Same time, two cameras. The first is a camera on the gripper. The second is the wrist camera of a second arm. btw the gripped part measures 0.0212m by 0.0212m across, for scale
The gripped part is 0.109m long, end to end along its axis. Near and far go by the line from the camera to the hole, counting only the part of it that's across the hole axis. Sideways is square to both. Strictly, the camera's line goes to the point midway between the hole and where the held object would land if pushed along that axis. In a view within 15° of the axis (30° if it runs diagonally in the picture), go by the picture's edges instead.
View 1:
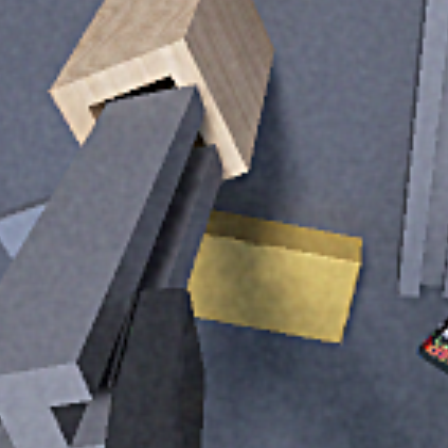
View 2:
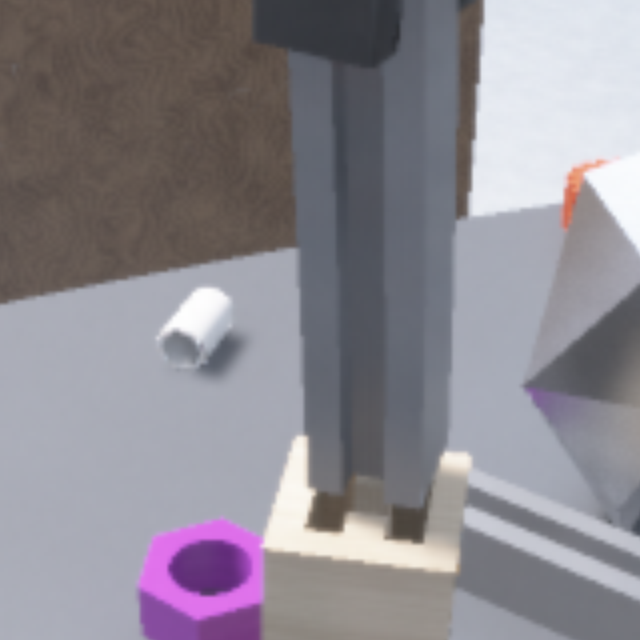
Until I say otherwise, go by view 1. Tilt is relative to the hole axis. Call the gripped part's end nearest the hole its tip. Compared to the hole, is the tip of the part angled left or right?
Right.
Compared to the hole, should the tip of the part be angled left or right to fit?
Left.
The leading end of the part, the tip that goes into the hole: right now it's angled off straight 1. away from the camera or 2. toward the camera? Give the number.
1
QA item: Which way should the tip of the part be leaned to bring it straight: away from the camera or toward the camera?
The tip should be leaned 2° toward the camera.
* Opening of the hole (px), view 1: [151, 132]
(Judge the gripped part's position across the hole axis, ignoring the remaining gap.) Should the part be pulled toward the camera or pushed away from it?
pushed
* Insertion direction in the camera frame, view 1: [0.02, -0.61, 0.79]
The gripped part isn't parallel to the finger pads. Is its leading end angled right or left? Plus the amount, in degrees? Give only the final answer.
Right, 1°
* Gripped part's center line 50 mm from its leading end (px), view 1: [120, 240]
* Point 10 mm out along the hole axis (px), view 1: [143, 151]
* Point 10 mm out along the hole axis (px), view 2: [373, 456]
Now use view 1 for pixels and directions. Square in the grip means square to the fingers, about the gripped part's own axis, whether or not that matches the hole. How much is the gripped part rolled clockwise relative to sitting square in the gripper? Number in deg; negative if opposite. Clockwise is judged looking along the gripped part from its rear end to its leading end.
-9
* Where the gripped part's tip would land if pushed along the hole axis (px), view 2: [378, 484]
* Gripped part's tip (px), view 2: [379, 465]
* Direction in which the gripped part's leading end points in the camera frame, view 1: [0.03, -0.57, 0.82]
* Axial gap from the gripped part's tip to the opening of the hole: 4.6 mm
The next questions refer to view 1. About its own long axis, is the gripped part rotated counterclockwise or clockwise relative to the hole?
Clockwise
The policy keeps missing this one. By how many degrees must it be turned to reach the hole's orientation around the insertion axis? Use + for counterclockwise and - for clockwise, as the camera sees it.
9°
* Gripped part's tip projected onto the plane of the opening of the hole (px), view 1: [170, 128]
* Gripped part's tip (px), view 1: [166, 136]
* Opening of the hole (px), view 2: [371, 499]
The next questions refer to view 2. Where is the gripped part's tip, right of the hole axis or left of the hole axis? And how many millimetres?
Right, 1.1 mm
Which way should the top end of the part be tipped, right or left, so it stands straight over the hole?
It should be tipped right.
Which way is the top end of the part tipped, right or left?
It's tipped left.
